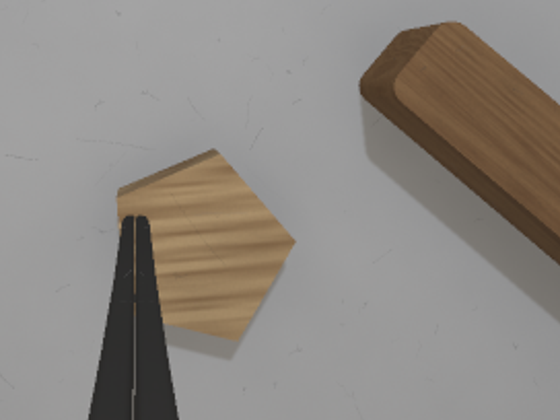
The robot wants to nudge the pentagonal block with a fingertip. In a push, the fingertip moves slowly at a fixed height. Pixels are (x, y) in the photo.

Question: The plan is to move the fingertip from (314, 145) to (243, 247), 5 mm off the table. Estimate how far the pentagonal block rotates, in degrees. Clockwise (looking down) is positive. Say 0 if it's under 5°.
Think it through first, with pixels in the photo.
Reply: In the photo, it goes mostly down.
The center of mass is at (196, 242).
The push's line passes right of the center of mass.
Pushing down, right of the center of mass, turns it clockwise.
Answer: 30
